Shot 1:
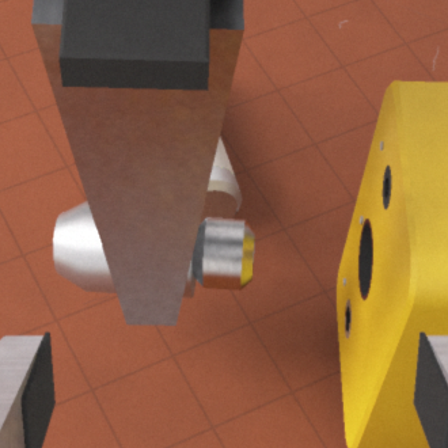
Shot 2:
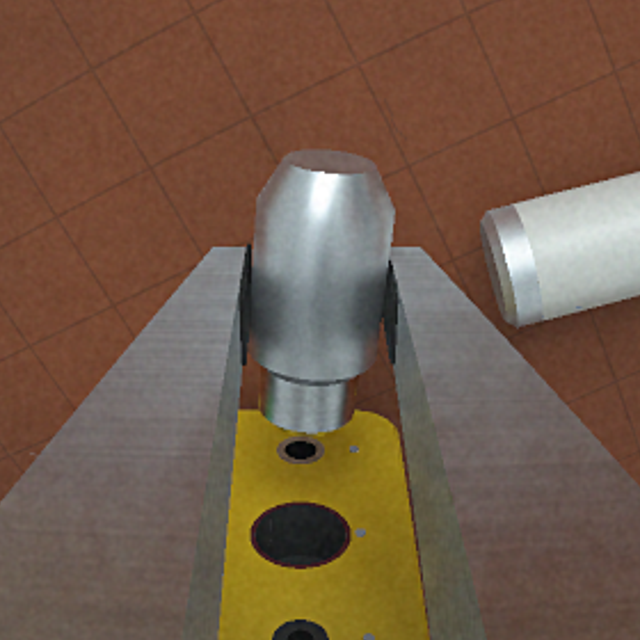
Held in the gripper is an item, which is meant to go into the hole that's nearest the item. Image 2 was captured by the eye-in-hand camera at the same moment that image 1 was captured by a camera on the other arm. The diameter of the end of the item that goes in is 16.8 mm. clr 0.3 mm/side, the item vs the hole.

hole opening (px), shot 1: (365, 259)
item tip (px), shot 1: (253, 255)
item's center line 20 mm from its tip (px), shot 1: (170, 250)
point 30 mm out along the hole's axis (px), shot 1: (240, 257)
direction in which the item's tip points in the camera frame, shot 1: [1.00, 0.07, -0.04]
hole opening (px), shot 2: (300, 534)
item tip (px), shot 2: (304, 419)
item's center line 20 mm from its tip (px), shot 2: (315, 316)
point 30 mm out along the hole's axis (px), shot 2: (300, 405)
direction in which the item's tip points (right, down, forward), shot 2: [-0.08, 0.92, 0.39]
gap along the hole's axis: 26.8 mm
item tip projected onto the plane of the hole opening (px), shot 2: (304, 532)
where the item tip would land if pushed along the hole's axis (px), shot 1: (365, 258)
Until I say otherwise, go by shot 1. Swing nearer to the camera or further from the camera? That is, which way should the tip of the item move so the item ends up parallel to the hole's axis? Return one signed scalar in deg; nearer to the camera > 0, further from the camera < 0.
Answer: -5
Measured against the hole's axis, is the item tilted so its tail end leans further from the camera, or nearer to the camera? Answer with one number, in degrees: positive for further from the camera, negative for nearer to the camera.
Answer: +5
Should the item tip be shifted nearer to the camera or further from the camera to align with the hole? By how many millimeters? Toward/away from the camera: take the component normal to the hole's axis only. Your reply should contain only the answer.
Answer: 0.8 mm nearer
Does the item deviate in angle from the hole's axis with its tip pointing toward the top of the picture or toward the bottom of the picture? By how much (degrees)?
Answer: 2 degrees down
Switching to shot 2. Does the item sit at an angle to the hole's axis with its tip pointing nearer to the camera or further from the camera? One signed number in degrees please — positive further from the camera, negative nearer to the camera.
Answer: -3
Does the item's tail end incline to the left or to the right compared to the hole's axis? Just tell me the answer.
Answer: right
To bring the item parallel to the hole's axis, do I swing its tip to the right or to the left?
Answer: right
